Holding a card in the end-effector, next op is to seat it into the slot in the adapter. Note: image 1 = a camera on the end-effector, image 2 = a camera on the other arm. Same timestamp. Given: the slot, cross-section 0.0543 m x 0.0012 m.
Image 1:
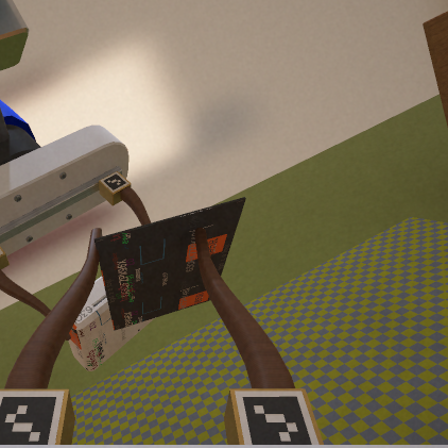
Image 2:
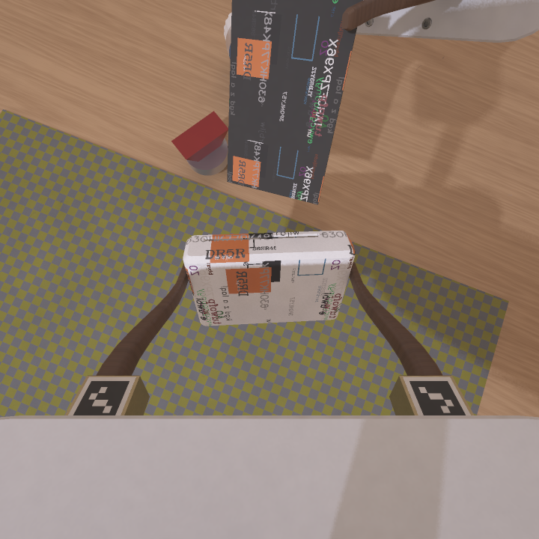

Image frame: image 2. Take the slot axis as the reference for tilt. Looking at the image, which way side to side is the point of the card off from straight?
Left

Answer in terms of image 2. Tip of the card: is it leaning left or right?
Left.

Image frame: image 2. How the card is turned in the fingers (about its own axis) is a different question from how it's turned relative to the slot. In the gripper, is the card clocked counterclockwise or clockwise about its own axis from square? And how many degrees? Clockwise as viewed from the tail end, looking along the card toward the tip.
counterclockwise, 18.1°

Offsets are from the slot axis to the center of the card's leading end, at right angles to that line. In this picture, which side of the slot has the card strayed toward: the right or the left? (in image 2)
It has strayed toward the right.

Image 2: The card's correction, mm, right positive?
-4.3 mm

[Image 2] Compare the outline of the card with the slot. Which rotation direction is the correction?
Counterclockwise

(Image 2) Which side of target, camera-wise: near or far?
Far.

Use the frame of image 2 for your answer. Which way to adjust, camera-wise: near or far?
Near.

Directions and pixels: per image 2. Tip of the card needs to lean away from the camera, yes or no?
Yes

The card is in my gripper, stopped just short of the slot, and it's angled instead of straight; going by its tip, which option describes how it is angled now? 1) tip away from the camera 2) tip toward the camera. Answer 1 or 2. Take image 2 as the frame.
2
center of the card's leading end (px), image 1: (164, 314)
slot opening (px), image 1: (130, 277)
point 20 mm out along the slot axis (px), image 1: (128, 254)
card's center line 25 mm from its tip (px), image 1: (166, 293)
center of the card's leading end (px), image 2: (270, 192)
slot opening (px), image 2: (262, 237)
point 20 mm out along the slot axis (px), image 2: (261, 200)
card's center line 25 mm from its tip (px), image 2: (276, 144)
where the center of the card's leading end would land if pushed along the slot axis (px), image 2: (270, 200)
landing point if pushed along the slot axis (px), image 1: (164, 319)

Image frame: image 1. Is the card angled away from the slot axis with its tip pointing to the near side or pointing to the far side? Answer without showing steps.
far side

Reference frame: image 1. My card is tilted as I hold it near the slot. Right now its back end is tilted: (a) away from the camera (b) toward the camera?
b
